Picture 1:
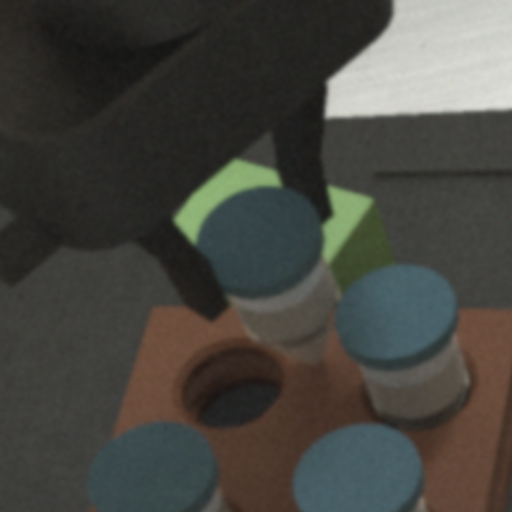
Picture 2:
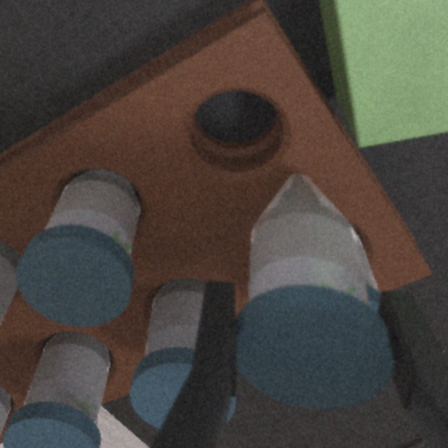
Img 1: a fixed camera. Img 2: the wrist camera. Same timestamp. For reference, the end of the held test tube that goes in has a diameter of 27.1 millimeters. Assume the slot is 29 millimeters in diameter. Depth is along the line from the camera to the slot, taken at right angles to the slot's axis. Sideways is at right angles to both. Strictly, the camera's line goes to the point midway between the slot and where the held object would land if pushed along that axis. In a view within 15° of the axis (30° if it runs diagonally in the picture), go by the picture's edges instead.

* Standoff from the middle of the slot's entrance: 2.6 mm
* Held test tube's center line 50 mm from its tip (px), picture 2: [308, 328]
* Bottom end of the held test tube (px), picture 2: [298, 182]
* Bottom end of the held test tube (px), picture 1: [313, 354]
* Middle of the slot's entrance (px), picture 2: [236, 136]

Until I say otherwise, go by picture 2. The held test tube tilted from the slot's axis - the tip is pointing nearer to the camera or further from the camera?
Nearer

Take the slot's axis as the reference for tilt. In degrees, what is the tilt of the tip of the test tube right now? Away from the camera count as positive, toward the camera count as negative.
-2.9°

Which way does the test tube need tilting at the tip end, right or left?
Left

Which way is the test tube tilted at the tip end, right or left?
Right

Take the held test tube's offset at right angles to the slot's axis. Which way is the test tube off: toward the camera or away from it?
Away from the camera, 17.4 mm.

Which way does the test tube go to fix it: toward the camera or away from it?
Toward the camera, 17.4 mm.
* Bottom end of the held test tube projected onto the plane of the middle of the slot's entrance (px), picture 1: [315, 360]
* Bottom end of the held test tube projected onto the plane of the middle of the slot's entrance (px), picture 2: [297, 177]
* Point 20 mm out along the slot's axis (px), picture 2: [238, 174]
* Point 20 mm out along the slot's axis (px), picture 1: [211, 337]
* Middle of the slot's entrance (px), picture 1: [230, 382]
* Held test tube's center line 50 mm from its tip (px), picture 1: [265, 253]
